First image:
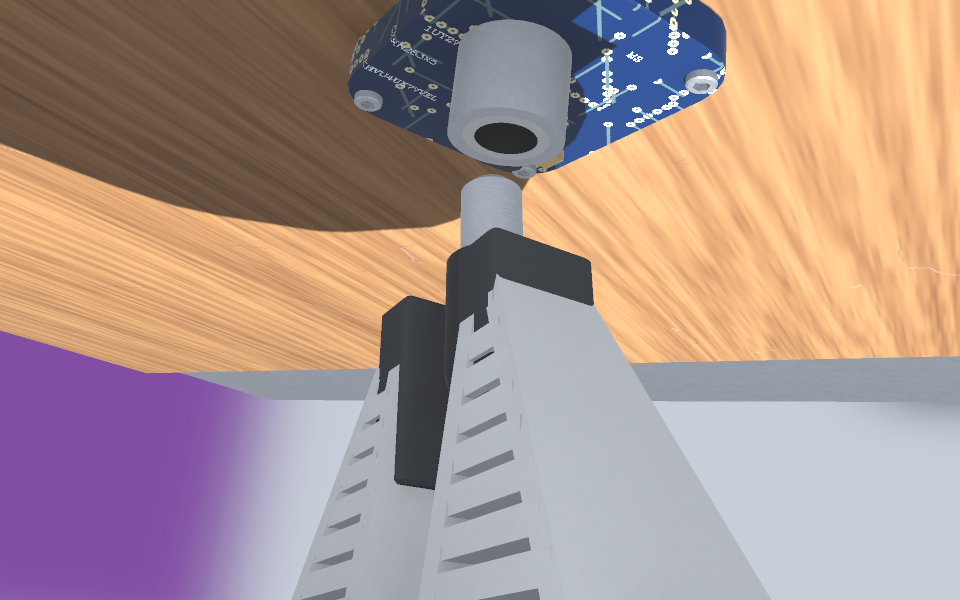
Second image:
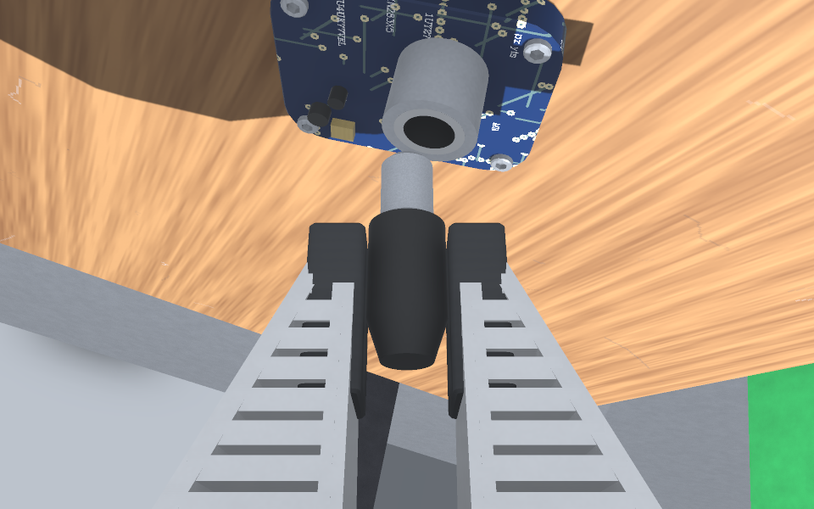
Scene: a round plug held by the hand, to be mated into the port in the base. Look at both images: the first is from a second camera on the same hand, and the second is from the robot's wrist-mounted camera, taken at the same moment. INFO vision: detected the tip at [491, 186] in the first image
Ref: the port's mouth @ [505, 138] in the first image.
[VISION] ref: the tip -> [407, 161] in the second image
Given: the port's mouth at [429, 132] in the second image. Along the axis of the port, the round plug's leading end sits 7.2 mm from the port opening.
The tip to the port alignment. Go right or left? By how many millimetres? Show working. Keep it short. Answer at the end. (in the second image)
Tip at [407, 161], port at [429, 132]
Gap along the axis ≈ 7.2 mm
Pushed straight in, it lands at [414, 130]
Its miss has a component of 14.8 px left
Scale that way ≈ 5.3 px/mm
Offset = 14.8 / 5.3 = 2.8 mm
Answer: right, 2.8 mm
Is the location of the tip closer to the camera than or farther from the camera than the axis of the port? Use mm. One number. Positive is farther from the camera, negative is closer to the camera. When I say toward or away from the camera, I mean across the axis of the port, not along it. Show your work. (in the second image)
The second image: tip at [407, 161], port at [429, 132]
The first image: tip at [491, 186], port at [505, 138]
Let g be the gap along the axis, d the offset away from the second image's camera, and s the offset to the right in the second image
s ≈ -2.8 mm
In the second image it looks 6.0 mm out along the axis: 0.8 g + 0.59 d + 0.01 s = 6.0
In the first image it looks -1.4 mm across the axis (right is positive): 0.79 d + 0.62 s = -1.4
Solving: g = 7.2 mm, d = 0.4 mm
Answer: 0.4
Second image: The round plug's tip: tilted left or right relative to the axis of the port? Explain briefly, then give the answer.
Tip at [407, 161]
30 mm back along its center line: [407, 312]
If it were straight, that would be at [371, 309]
The difference has a component of 35.1 px right
At about 6.07 px/mm, that's 35.1 / 6.07 = 5.8 mm
Its tail end leans asin(5.8 / 30) = 11° that way, so its tip points left
Answer: left
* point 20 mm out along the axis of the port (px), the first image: [492, 259]
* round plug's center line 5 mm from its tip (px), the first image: [491, 213]
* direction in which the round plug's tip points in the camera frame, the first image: [0.00, -0.89, 0.45]
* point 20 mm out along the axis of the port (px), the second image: [408, 223]
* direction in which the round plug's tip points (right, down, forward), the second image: [0.00, -0.89, 0.45]
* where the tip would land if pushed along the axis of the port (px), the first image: [495, 145]
